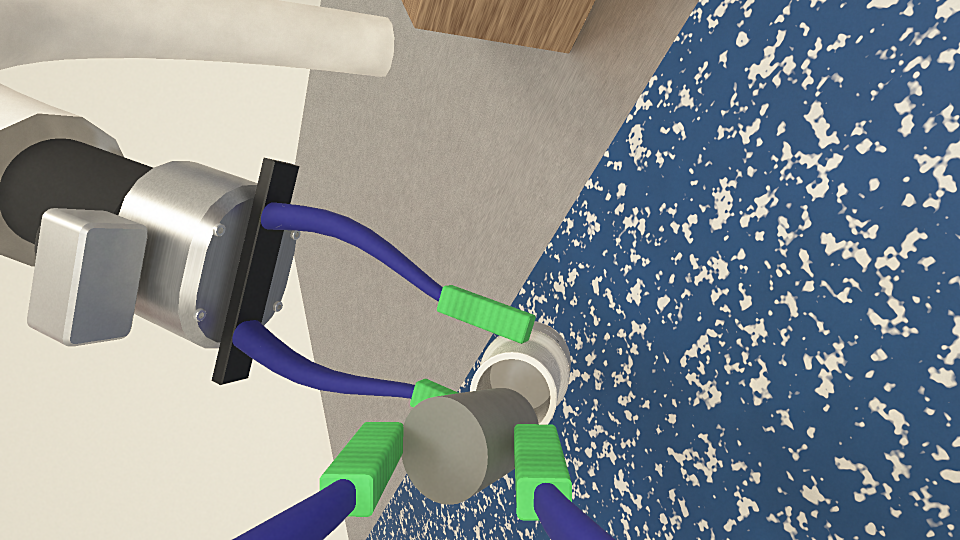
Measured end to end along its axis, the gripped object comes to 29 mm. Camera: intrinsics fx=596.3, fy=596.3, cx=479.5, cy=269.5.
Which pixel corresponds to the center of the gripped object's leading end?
(503, 427)
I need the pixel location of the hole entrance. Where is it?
(512, 396)
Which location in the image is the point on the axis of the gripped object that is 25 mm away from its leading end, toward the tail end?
(452, 446)
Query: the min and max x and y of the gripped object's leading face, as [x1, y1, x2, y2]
[470, 387, 539, 467]
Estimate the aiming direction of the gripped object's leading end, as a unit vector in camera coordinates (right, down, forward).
[0.51, 0.05, 0.86]
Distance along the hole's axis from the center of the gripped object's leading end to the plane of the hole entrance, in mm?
Can't tell exactly when looking along the axis: about 20 to 39 mm. A side view would help.
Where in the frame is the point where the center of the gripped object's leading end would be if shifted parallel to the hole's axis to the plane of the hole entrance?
(513, 406)
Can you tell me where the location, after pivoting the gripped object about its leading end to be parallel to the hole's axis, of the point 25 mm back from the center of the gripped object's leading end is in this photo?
(489, 457)
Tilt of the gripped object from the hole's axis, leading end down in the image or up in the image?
Down
